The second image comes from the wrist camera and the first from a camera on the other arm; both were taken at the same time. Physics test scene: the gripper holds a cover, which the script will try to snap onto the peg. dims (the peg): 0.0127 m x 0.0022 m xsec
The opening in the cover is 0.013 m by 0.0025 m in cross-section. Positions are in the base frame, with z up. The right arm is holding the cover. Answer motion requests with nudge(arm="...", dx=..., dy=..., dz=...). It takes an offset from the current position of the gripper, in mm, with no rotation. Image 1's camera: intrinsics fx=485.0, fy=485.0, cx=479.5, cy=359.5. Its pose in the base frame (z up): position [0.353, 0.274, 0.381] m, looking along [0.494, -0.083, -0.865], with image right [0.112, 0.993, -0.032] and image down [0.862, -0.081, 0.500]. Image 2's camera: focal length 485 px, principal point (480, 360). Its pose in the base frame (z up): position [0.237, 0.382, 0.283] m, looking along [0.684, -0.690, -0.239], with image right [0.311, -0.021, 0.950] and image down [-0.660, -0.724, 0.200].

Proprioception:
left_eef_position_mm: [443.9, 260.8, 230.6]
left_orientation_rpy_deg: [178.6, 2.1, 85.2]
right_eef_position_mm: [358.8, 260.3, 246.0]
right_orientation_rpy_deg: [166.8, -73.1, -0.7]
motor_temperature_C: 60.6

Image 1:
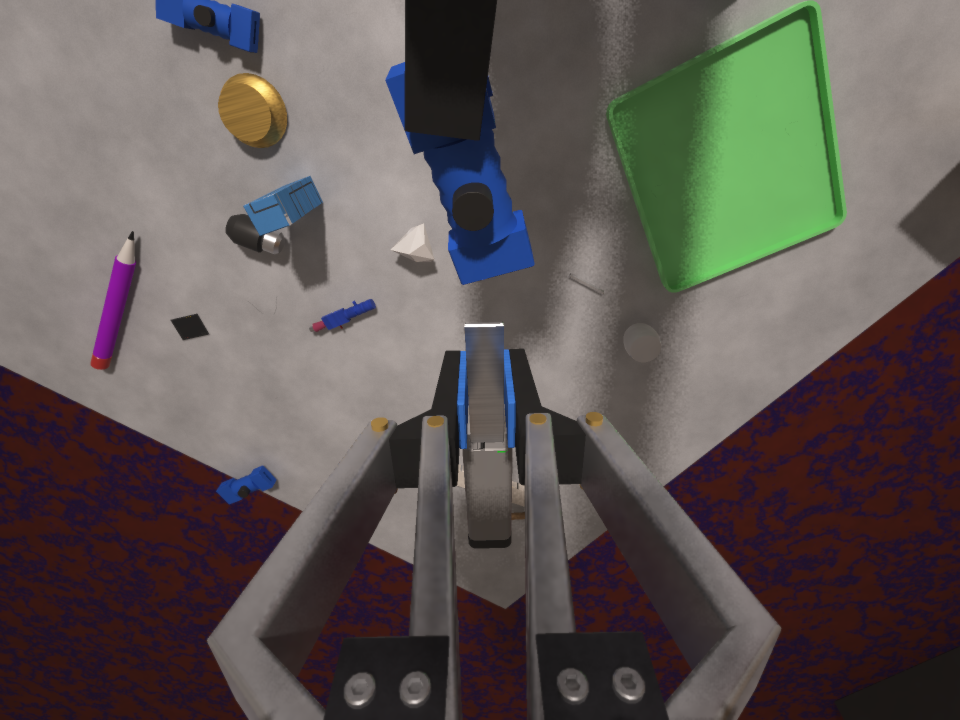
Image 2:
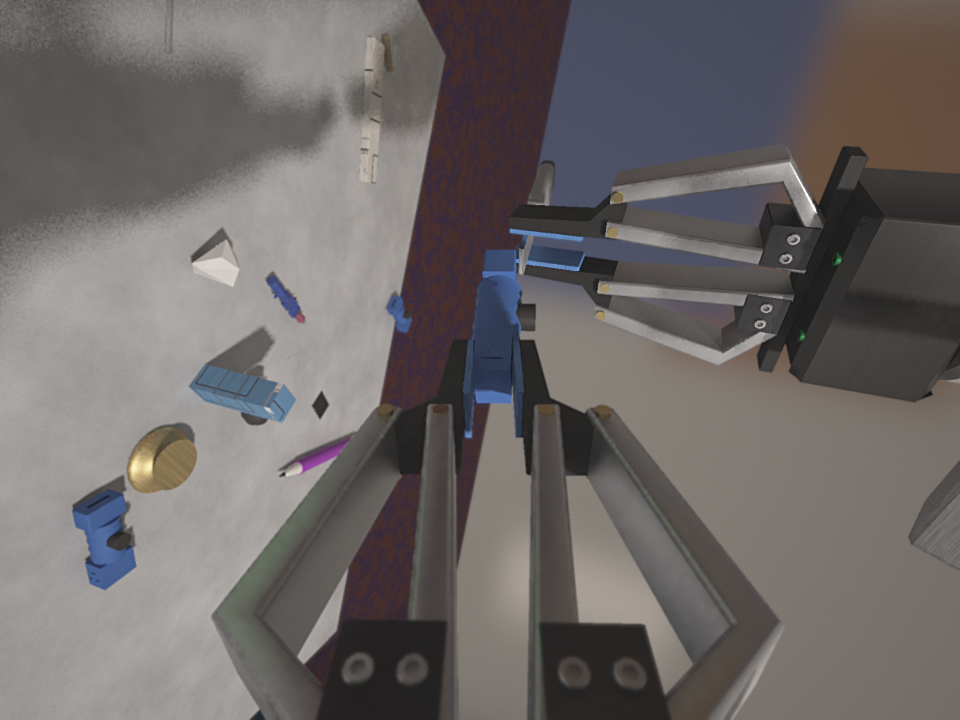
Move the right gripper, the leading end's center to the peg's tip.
nudge(arm="right", dx=17.4, dy=-5.7, dz=4.2)
